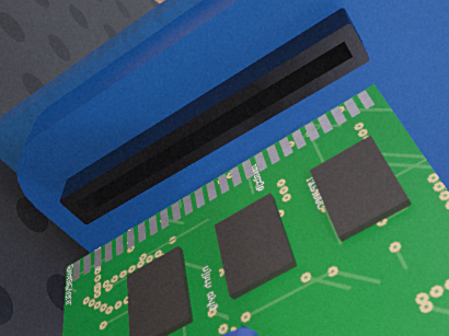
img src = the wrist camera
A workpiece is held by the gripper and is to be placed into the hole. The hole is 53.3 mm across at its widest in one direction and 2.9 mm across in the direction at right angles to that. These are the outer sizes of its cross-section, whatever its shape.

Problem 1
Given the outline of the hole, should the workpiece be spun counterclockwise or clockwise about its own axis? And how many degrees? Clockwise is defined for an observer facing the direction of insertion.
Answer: counterclockwise, 2.4°

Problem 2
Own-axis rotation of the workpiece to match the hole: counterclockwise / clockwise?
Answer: counterclockwise

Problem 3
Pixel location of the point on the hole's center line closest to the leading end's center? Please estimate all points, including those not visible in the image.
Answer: (199, 191)

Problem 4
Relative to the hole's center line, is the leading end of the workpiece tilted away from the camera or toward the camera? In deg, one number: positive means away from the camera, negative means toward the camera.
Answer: -1.2

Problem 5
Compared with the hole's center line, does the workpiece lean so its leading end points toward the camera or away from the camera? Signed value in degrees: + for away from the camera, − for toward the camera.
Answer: -1.2

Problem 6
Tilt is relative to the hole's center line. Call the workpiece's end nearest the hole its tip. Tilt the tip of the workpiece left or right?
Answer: Right

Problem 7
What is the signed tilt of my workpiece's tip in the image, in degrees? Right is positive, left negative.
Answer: -8.5°

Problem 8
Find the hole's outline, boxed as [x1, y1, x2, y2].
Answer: [74, 41, 353, 213]

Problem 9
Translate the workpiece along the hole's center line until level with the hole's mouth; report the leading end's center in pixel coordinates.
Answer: (213, 130)

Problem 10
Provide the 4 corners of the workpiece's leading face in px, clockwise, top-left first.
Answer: (69, 264), (369, 85), (373, 94), (77, 269)

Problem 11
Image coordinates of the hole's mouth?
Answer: (202, 136)

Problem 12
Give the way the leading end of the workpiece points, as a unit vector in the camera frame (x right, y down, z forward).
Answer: [-0.20, -0.68, 0.71]

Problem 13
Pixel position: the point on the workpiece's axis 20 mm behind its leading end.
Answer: (235, 289)

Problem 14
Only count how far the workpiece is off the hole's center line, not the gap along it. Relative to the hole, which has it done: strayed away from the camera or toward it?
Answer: toward

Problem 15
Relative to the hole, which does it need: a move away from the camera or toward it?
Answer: away
